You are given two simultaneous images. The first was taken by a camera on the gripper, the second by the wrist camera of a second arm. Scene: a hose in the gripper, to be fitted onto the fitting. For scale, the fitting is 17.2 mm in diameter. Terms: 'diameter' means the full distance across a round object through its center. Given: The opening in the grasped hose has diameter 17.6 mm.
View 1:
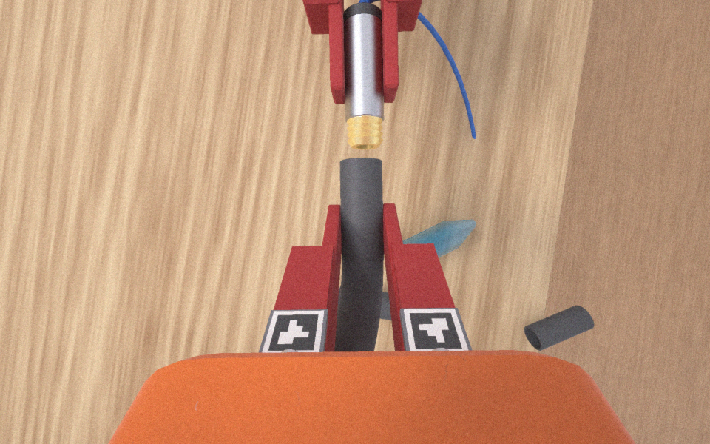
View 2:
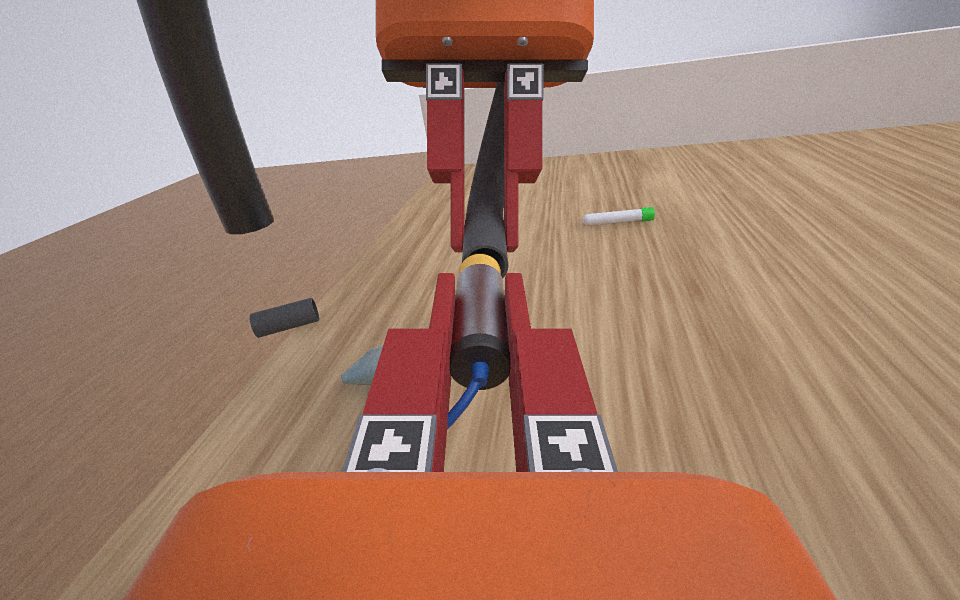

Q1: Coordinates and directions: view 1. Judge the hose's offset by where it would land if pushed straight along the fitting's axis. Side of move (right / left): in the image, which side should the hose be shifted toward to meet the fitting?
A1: Right
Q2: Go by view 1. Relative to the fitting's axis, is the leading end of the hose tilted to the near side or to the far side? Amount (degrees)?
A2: 0 degrees
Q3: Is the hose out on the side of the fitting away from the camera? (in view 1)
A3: Yes
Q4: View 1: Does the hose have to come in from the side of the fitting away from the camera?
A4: Yes
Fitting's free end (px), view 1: (365, 146)
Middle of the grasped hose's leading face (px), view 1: (360, 161)
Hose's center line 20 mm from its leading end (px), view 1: (361, 202)
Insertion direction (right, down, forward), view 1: [-0.02, -1.00, -0.01]
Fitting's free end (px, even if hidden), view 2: (480, 269)
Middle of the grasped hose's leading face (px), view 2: (485, 266)
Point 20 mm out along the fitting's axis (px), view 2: (480, 248)
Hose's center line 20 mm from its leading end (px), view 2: (484, 246)
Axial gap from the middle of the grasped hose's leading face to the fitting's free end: 7 mm
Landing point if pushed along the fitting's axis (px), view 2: (485, 273)
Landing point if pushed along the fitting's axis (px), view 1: (360, 147)
